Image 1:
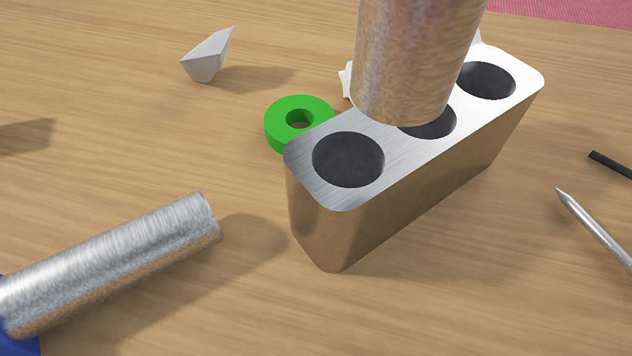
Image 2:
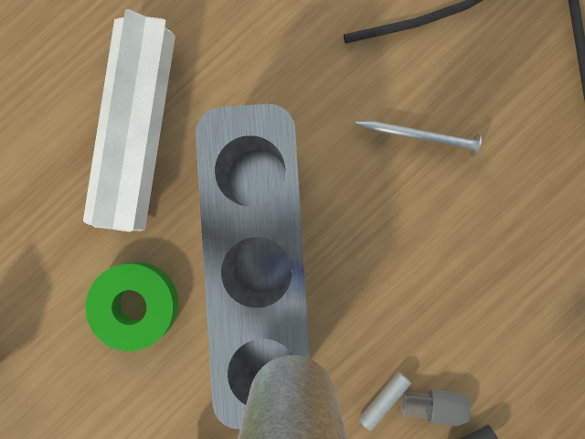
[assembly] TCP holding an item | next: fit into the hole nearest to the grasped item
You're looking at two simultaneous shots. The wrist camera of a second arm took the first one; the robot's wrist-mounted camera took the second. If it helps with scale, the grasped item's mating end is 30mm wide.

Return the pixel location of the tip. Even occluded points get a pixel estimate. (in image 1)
(396, 96)
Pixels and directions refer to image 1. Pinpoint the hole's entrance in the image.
(348, 157)
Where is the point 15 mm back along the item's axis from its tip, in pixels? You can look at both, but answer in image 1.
(407, 54)
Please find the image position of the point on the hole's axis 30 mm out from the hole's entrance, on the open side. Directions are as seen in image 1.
(355, 103)
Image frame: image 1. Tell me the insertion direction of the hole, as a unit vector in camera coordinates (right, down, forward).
[-0.01, 0.59, 0.81]
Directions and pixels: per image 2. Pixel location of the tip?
(292, 396)
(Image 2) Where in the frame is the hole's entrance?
(262, 374)
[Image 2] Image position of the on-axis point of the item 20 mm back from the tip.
(292, 421)
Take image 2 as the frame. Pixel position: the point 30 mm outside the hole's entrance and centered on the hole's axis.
(257, 401)
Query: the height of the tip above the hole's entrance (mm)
40.0 mm
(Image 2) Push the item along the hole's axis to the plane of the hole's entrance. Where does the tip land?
(292, 361)
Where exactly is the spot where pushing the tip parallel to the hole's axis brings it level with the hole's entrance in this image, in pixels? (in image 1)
(377, 173)
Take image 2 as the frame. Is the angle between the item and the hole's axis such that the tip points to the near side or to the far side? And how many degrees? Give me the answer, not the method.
0°
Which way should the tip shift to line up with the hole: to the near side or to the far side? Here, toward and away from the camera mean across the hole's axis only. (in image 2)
Far side
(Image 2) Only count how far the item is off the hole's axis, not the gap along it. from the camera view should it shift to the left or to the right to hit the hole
to the left
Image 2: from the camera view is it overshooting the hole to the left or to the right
to the right
